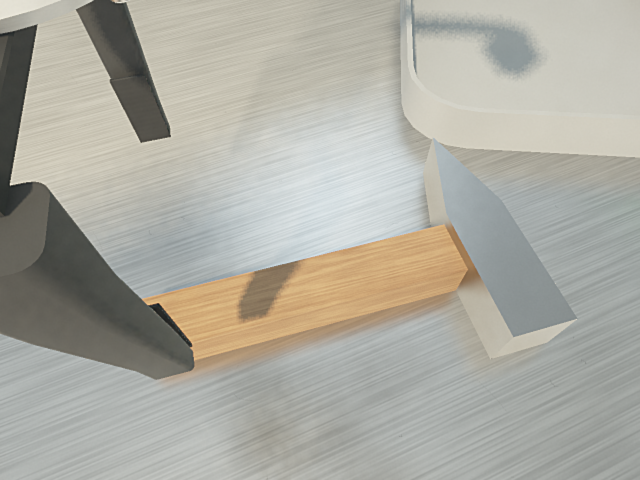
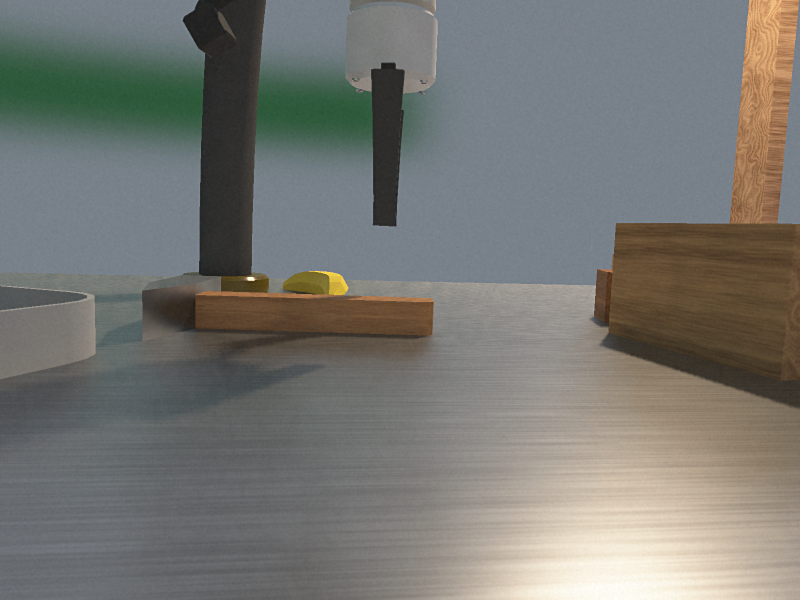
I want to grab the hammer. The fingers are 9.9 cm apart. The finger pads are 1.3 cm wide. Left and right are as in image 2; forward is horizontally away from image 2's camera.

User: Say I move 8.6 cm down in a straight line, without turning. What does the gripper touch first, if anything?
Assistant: The table
